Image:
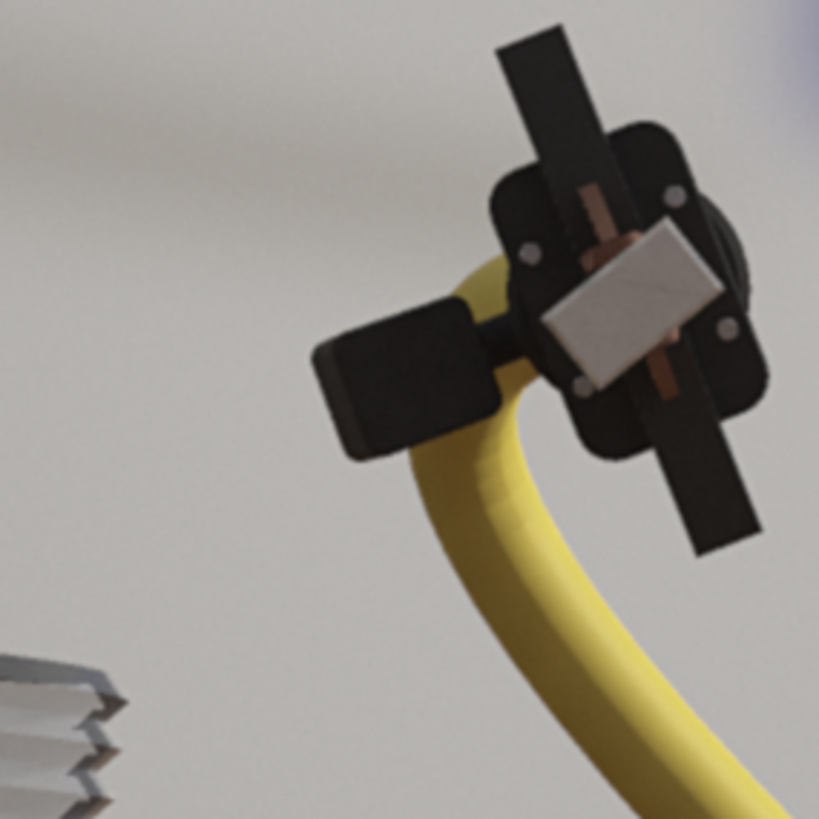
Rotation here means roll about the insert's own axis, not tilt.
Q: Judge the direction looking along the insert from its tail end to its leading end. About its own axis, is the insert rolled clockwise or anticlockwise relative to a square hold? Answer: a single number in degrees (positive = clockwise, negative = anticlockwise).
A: 17
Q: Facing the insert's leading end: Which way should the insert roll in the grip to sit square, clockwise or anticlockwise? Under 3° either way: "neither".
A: clockwise
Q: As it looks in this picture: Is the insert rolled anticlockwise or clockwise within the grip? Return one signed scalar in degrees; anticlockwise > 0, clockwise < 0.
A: 17
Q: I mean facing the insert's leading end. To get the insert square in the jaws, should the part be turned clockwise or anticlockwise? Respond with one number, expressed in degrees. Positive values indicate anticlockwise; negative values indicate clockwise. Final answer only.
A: -17
